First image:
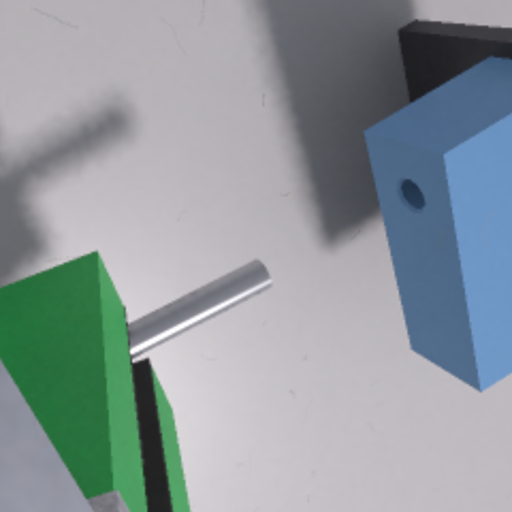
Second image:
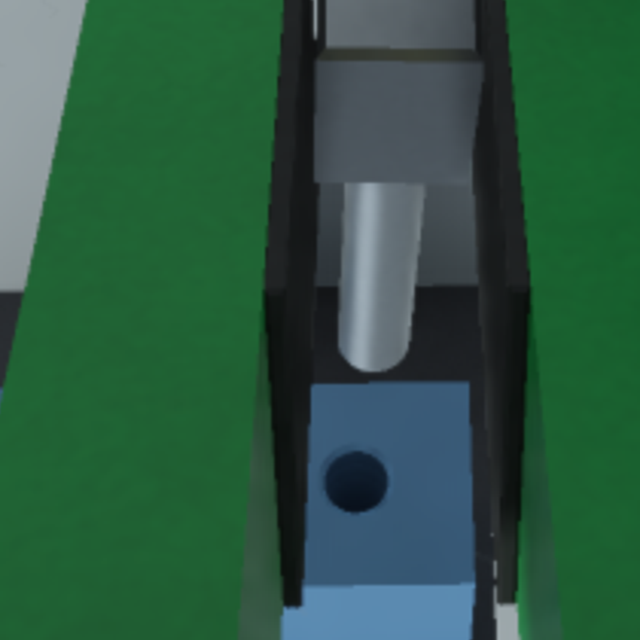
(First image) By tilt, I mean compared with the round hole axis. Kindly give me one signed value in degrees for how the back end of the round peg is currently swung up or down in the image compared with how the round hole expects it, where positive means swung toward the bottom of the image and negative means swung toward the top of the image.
-4°

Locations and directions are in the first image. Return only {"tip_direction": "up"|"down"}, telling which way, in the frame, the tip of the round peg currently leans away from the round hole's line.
{"tip_direction": "down"}

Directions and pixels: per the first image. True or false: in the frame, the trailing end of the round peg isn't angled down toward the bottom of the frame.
True

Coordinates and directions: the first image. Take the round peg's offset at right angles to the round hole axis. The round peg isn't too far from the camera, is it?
No, it isn't.

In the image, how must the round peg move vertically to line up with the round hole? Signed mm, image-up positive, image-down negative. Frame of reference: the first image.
-1.4 mm

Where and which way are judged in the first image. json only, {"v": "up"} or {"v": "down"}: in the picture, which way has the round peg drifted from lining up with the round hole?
{"v": "up"}

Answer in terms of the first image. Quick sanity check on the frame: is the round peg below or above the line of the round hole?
Above
